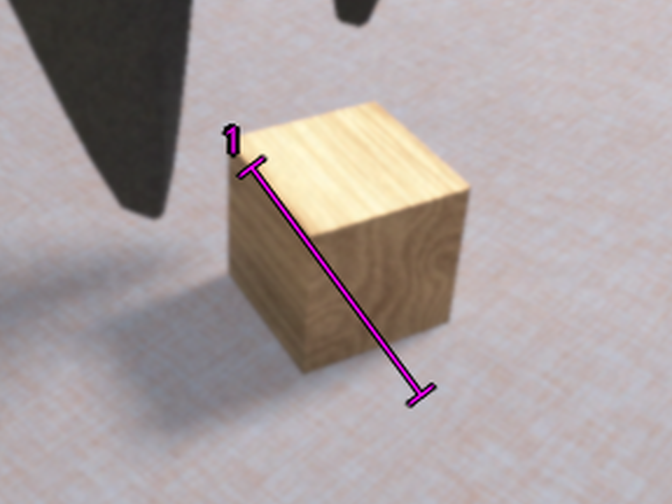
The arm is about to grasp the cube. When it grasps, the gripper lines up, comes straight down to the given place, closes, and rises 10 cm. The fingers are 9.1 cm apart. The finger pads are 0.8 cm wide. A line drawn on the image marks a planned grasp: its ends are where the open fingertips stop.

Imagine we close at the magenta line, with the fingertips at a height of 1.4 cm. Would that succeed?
Yes
